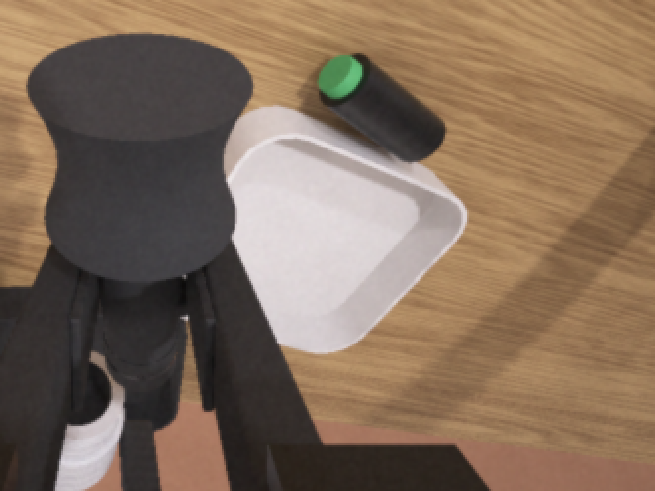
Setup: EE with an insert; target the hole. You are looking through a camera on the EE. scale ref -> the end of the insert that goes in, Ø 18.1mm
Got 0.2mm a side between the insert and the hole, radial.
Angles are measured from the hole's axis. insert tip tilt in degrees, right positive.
10

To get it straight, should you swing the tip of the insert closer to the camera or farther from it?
closer

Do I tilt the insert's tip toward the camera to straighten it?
Yes.

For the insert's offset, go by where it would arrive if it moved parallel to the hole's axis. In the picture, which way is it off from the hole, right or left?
right

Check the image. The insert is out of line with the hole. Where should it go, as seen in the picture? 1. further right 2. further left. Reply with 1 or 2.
2
